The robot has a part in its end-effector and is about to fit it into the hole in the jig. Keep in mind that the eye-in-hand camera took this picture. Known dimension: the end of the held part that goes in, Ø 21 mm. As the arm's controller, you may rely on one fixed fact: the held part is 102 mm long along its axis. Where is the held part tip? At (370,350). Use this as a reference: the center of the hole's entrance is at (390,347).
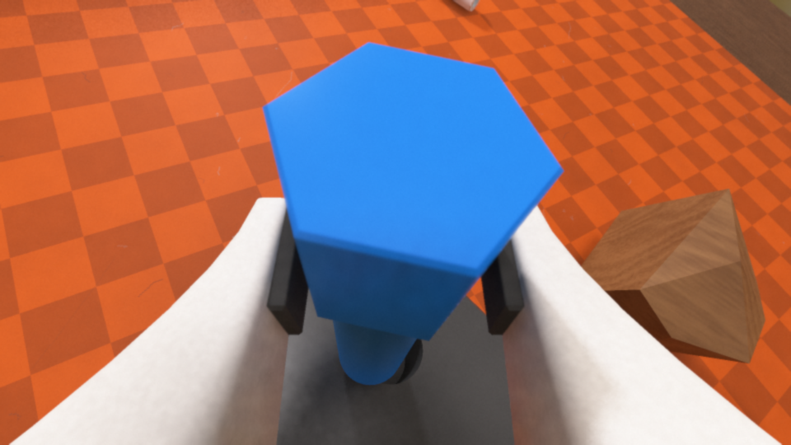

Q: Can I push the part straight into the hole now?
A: Not yet. Tilt the part's back end 8 degrees right, pivoting on its tip. Shift the part 8 mm right and 2 mm up in the image. Then slide it straight in.
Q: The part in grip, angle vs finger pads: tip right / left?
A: Left
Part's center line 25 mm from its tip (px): (374,332)
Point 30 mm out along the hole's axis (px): (413,327)
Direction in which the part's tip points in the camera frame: [-0.10, 0.50, 0.86]
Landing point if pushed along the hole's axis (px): (368,353)
